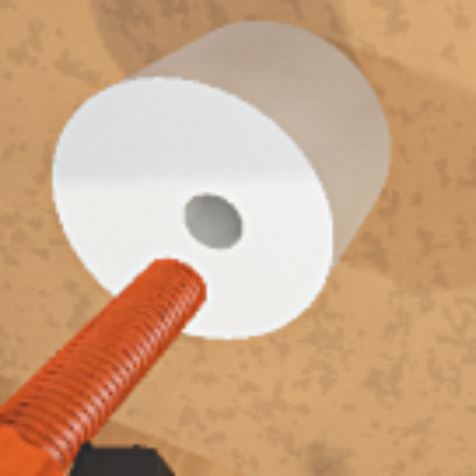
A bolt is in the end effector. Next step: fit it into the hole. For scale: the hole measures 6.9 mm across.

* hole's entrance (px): [213, 222]
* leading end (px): [176, 285]
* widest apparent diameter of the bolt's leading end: 68 px
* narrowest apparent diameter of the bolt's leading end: 52 px
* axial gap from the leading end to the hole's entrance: 24.9 mm
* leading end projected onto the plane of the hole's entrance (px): [261, 194]
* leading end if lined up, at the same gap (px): [119, 317]
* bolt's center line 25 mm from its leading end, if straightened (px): [37, 434]

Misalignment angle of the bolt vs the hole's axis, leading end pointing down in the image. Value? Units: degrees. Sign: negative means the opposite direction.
-0.1

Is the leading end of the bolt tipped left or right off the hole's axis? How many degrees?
0.0°

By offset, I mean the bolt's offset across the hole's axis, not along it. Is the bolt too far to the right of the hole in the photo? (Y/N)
Y

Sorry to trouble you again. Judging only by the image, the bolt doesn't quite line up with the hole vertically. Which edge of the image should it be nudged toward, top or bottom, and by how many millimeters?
Bottom, 3.3 mm
